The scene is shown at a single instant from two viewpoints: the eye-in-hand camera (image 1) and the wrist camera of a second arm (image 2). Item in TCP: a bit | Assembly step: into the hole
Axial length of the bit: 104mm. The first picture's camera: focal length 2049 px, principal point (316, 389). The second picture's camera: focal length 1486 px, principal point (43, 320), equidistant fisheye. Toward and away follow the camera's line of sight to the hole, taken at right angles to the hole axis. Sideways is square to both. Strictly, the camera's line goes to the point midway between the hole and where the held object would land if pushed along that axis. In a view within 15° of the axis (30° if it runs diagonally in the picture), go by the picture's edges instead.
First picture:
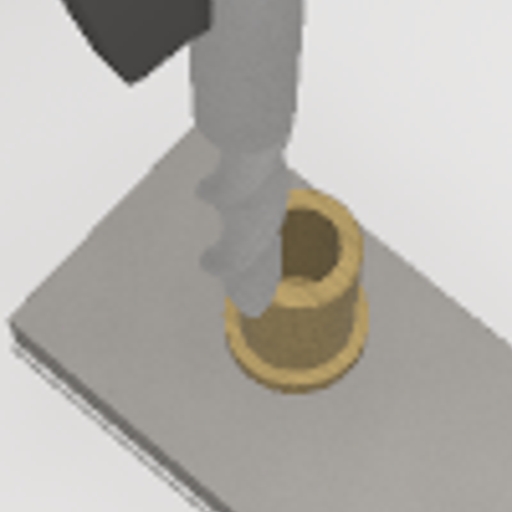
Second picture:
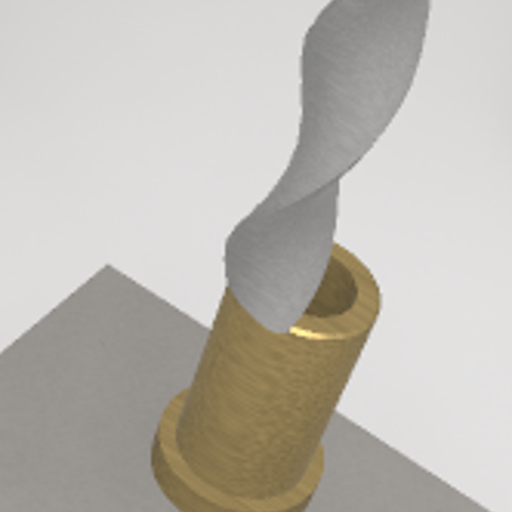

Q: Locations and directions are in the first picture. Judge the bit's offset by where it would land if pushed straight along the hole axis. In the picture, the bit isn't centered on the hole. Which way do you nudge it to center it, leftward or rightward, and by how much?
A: Rightward, 7.4 mm
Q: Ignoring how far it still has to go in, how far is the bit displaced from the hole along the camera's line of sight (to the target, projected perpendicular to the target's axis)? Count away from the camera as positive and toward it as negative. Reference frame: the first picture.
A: -5.7 mm
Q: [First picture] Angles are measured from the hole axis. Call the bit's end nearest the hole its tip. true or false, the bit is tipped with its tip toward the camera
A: false
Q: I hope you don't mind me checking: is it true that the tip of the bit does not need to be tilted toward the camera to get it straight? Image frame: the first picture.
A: No
